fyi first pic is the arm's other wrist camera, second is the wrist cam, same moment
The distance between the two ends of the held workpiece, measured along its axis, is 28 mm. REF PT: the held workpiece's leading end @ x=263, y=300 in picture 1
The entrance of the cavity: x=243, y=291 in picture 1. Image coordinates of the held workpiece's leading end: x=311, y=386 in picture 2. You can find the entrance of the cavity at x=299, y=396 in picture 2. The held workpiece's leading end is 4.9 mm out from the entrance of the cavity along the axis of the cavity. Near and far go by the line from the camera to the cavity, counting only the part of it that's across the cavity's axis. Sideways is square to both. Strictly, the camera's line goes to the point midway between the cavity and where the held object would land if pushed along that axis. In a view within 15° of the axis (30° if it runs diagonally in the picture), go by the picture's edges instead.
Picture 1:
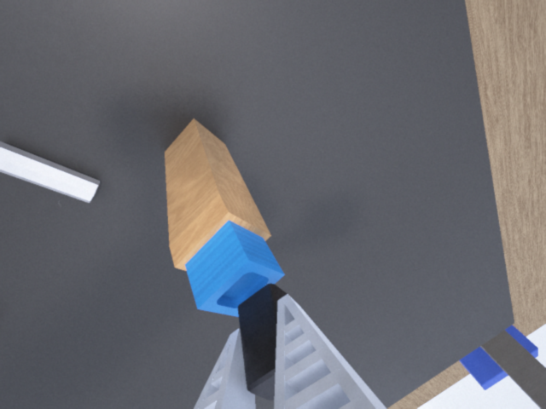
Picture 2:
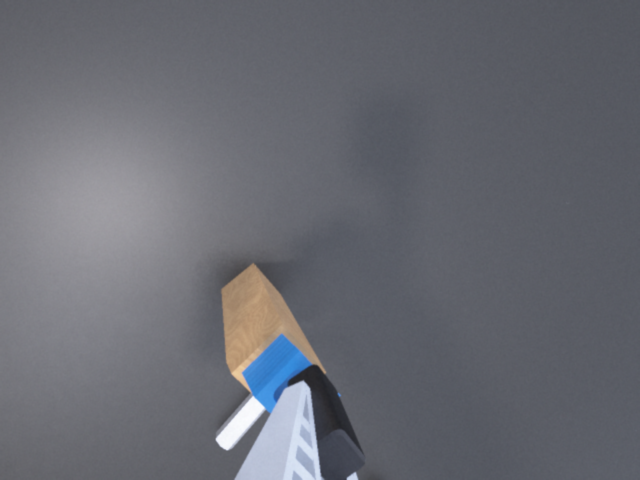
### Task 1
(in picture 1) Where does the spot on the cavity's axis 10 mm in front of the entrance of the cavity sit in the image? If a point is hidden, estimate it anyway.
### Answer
x=253, y=315

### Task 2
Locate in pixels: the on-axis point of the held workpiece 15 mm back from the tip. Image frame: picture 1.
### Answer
x=271, y=339

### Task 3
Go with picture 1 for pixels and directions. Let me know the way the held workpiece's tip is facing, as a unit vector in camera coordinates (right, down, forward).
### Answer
[-0.19, -0.52, 0.83]

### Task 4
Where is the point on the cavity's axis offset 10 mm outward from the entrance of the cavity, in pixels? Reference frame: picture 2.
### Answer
x=311, y=411

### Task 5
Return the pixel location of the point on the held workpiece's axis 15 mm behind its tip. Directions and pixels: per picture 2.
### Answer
x=323, y=420

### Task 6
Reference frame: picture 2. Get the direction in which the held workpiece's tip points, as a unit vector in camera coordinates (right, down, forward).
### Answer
[-0.25, -0.28, 0.93]

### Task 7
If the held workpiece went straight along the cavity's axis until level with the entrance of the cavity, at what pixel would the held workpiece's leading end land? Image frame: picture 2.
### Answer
x=306, y=379

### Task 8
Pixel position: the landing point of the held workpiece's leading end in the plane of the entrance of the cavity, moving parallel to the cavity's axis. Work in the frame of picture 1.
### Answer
x=257, y=289

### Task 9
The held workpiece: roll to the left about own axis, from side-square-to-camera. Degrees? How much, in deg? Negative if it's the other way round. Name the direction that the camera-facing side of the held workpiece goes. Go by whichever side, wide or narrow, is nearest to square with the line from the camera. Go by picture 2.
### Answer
+16

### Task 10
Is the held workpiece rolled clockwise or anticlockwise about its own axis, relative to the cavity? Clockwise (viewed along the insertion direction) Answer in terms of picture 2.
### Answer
clockwise

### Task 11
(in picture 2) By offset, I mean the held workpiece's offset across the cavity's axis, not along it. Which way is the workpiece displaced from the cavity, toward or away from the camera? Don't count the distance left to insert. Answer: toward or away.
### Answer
toward

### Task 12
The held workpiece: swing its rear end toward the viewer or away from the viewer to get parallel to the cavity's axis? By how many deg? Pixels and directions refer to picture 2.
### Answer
toward, 5 degrees

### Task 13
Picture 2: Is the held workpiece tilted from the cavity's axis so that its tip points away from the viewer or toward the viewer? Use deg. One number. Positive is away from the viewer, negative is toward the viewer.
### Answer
-5

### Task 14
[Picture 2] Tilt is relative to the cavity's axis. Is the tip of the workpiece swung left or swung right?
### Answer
It's swung right.

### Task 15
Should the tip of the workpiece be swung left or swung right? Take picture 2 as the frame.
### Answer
It should be swung left.

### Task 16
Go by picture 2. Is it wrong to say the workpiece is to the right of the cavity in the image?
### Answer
No

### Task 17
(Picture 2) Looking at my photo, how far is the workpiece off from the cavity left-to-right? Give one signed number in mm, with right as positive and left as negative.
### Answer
+5.1 mm

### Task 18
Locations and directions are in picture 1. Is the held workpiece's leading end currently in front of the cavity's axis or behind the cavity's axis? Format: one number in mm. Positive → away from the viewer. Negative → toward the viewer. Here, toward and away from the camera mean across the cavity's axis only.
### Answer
+3.3
